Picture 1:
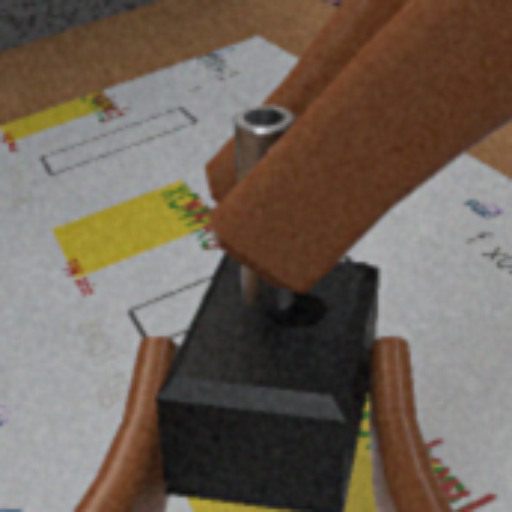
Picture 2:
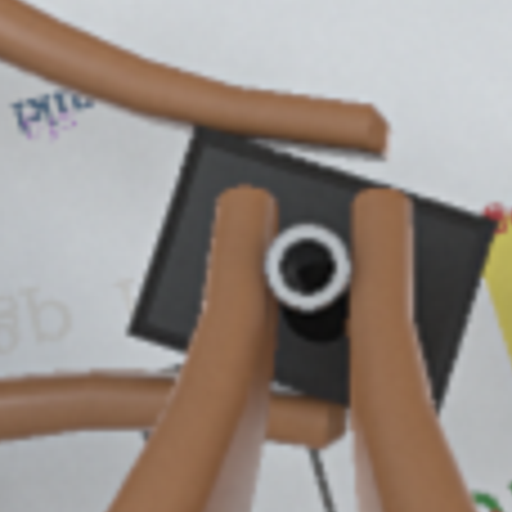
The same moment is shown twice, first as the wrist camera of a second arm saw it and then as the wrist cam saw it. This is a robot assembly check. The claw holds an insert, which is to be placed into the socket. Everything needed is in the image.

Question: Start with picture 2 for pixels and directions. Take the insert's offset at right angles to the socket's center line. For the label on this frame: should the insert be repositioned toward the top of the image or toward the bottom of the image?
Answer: Bottom
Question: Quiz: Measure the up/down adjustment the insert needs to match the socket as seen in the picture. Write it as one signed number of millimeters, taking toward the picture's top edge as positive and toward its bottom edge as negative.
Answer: -4 mm
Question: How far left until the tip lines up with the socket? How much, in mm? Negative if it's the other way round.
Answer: 0
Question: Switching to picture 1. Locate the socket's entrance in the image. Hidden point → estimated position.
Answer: (296, 309)
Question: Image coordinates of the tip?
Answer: (269, 295)
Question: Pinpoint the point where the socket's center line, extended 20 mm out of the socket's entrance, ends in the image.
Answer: (294, 182)
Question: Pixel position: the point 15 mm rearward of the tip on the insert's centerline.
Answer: (266, 199)
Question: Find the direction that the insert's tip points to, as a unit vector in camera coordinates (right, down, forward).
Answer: [-0.01, 0.83, 0.56]
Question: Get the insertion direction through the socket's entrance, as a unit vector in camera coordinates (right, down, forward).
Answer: [-0.01, 0.83, 0.56]
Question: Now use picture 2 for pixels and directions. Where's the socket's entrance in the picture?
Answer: (320, 302)
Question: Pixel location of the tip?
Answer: (320, 268)
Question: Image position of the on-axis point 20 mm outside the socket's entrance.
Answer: (311, 306)
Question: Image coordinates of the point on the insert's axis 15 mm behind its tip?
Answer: (313, 267)
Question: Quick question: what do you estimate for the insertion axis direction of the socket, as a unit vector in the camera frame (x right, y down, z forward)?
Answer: [0.02, 0.10, 0.99]
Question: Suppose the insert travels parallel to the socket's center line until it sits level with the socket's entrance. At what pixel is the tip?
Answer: (321, 268)
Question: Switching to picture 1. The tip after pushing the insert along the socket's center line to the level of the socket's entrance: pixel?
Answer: (269, 311)
